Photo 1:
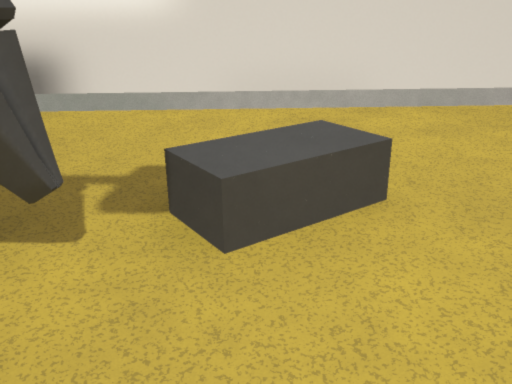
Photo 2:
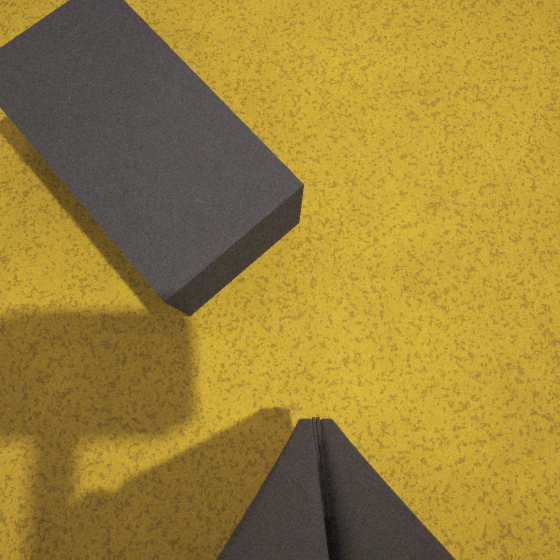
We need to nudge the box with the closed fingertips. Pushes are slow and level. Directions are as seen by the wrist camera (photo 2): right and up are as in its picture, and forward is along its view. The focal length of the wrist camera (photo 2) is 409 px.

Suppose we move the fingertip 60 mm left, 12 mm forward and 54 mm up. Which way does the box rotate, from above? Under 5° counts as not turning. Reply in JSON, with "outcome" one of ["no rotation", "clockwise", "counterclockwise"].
{"outcome": "clockwise"}

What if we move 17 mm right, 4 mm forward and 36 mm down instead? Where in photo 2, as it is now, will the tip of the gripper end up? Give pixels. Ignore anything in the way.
(368, 552)

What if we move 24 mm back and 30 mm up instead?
(324, 346)
